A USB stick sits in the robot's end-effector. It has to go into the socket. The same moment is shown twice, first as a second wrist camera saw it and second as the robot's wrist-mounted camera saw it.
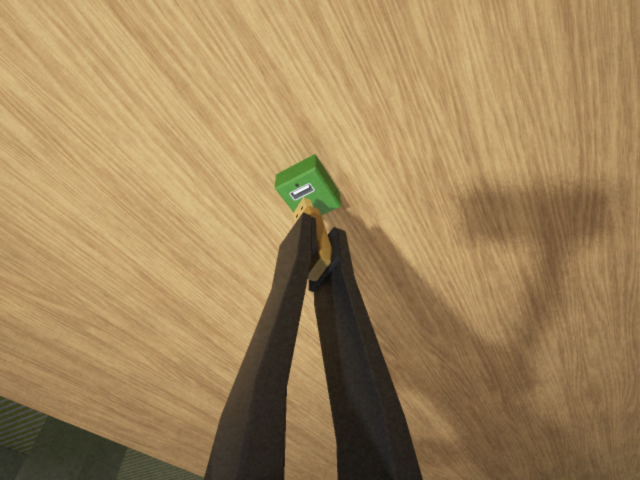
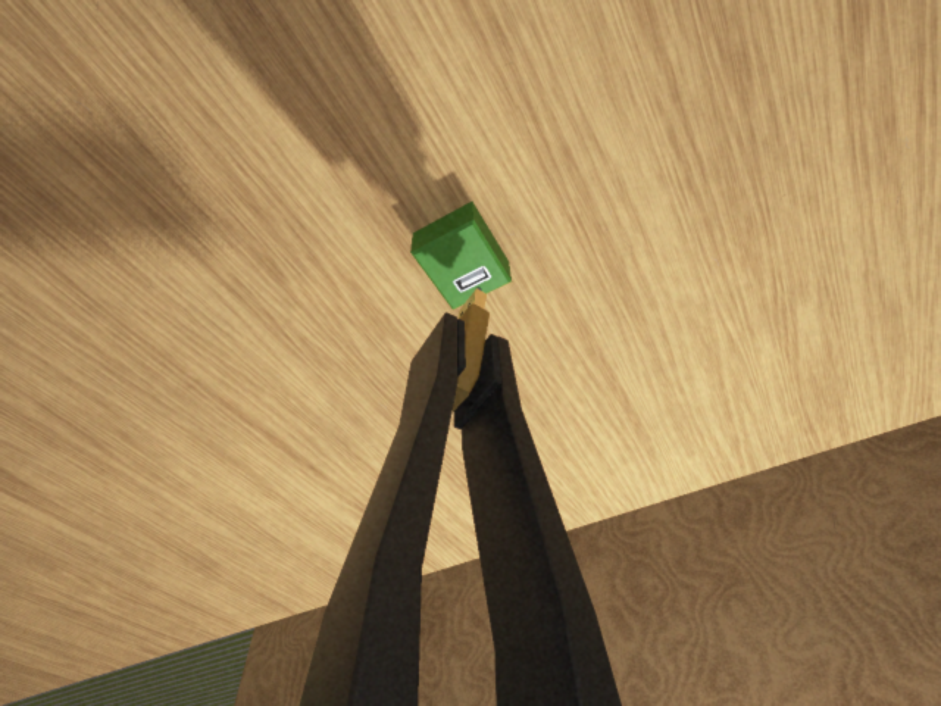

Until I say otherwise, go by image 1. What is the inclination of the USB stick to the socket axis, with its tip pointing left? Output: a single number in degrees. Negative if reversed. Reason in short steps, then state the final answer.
Tip at (301, 207)
30 mm back along its center line: (311, 243)
If it were straight, that would be at (300, 245)
The difference has a component of 10.5 px right
At about 2.18 px/mm, that's 10.5 / 2.18 = 4.8 mm
Its back end leans asin(4.8 / 30) = 9° that way, so its tip points left
Answer: 9
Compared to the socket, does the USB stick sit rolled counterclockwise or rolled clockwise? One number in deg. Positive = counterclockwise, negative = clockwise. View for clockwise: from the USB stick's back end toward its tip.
30
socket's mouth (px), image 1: (301, 191)
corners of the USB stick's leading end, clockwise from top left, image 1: (303, 196), (310, 199), (299, 217), (292, 214)
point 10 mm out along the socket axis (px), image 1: (301, 202)
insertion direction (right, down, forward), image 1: [-0.02, -0.66, 0.75]
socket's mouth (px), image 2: (472, 279)
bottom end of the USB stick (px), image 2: (473, 302)
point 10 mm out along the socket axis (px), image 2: (472, 294)
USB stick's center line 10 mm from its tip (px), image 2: (469, 319)
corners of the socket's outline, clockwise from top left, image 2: (454, 281), (483, 267), (489, 277), (461, 290)
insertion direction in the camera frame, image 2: [-0.02, -0.66, 0.75]
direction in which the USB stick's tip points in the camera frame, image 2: [0.14, -0.67, 0.73]
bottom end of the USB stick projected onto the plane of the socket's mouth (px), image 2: (472, 279)
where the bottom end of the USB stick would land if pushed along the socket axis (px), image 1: (301, 191)
